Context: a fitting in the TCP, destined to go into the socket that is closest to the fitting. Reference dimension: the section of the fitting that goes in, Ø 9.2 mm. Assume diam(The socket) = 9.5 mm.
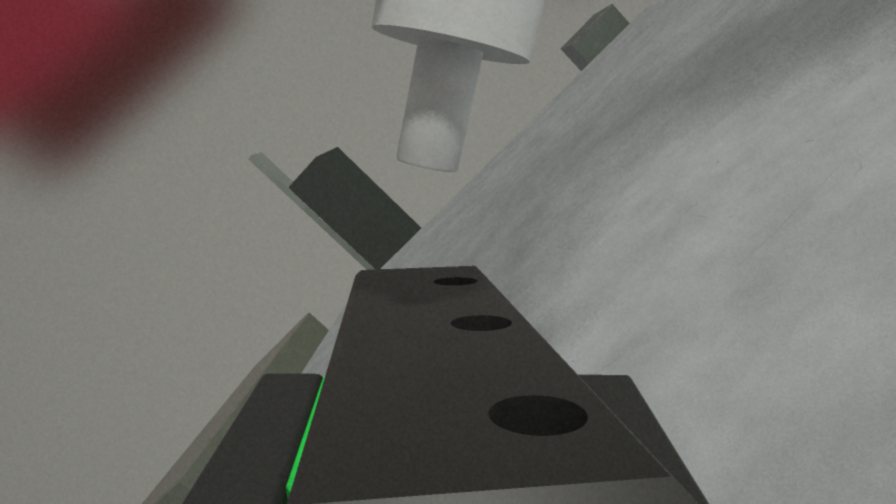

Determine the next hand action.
Tilt the fitting's tail end 13 deg left and 5 deg away from the camera, pivoting on its leading end. Shift the fitting 8 mm right and 2 mm away from the camera. Then push it straight in.

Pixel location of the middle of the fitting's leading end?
[426, 165]

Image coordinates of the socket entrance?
[481, 322]

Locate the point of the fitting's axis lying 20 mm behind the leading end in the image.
[455, 23]

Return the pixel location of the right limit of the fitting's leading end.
[456, 172]

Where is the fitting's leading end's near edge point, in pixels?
[424, 168]

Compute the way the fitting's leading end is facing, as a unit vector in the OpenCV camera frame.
[-0.21, 0.95, 0.22]

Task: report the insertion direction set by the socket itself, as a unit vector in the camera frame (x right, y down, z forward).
[0.02, 0.99, 0.14]

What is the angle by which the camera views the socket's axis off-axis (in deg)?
75 deg

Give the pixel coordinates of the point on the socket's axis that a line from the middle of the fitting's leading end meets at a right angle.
[478, 164]

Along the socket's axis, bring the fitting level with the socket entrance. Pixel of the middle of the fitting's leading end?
[431, 326]

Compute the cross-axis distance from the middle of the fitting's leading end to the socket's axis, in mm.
8 mm
